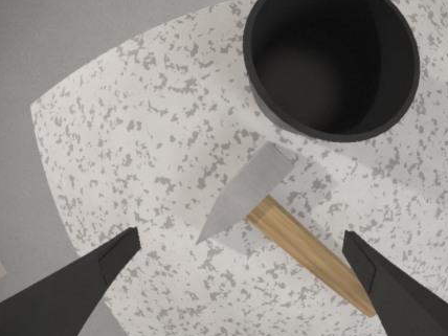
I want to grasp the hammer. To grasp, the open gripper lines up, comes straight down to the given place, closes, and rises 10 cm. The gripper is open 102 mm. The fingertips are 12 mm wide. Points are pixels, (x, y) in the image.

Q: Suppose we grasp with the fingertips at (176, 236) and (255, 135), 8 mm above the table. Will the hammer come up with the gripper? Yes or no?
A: No
